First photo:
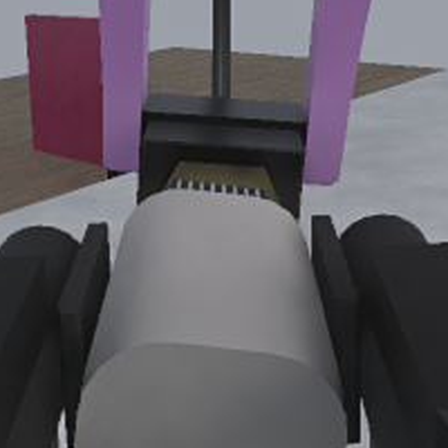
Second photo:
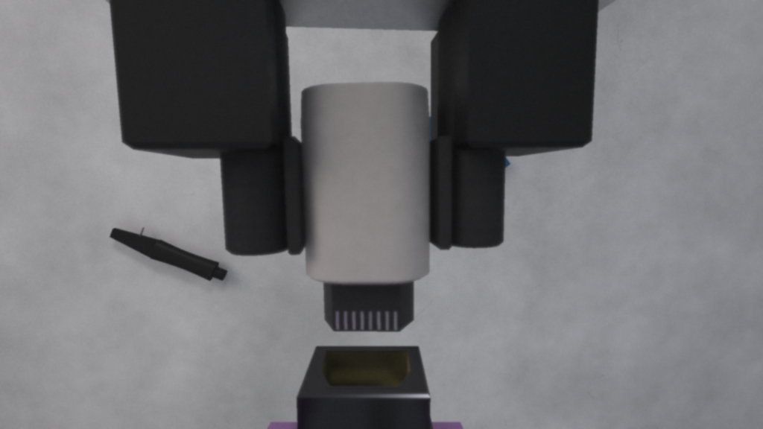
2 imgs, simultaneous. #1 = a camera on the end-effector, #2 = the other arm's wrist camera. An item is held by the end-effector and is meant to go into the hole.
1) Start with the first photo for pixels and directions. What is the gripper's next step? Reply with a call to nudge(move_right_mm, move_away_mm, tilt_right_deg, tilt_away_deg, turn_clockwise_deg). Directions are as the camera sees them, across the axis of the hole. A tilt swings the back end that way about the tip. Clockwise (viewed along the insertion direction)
nudge(0.9, 1.5, -1, -1, -3)
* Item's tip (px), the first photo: [212, 229]
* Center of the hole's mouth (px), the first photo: [219, 209]
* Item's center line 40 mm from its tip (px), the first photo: [210, 411]
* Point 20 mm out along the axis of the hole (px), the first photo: [217, 267]
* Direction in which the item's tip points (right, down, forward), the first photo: [0.02, -0.17, 0.99]
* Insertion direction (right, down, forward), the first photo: [0.03, -0.15, 0.99]
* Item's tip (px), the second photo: [369, 318]
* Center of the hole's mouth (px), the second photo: [365, 367]
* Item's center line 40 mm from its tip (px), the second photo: [366, 121]
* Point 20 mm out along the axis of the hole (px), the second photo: [365, 276]
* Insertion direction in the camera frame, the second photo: [0.00, 0.99, 0.13]
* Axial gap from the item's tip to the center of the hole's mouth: 12 mm
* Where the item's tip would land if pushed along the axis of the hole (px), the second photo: [369, 370]
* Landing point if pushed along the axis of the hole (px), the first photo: [213, 199]
